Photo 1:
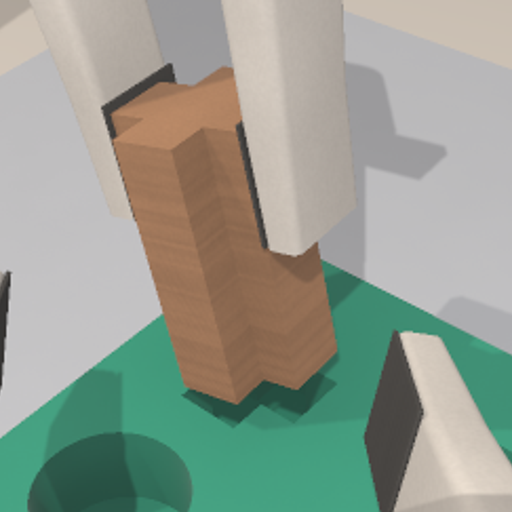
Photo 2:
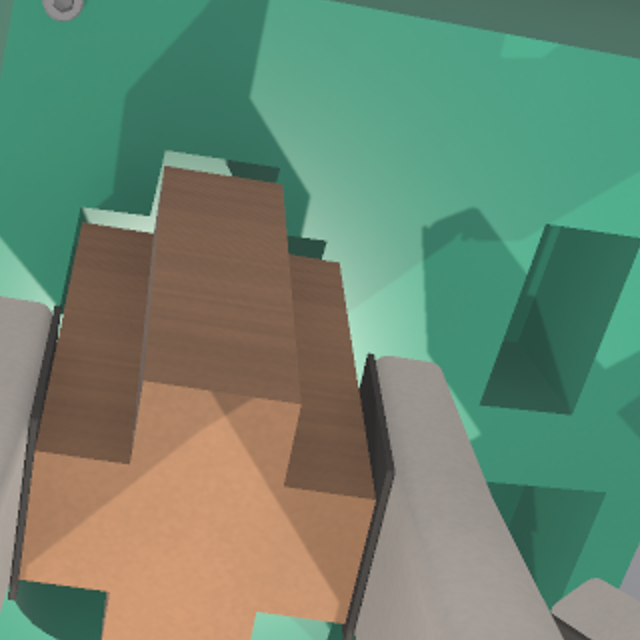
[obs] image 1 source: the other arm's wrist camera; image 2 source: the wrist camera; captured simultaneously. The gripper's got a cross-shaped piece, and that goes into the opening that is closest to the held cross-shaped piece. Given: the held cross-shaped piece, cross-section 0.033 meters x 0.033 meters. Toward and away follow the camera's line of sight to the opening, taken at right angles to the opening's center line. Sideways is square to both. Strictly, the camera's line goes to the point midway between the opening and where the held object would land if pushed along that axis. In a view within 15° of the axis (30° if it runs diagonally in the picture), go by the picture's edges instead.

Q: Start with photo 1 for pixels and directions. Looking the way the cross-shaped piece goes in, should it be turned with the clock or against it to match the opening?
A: With it
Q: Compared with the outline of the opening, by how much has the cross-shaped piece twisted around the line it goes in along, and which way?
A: Anticlockwise, 4°.
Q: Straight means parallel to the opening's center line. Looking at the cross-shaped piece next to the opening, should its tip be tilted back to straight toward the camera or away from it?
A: Its tip should be tilted back away from the camera.
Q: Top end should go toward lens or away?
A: toward
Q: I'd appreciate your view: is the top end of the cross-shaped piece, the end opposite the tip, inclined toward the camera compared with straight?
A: No
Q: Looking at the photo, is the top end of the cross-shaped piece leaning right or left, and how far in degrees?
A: Left, 9°
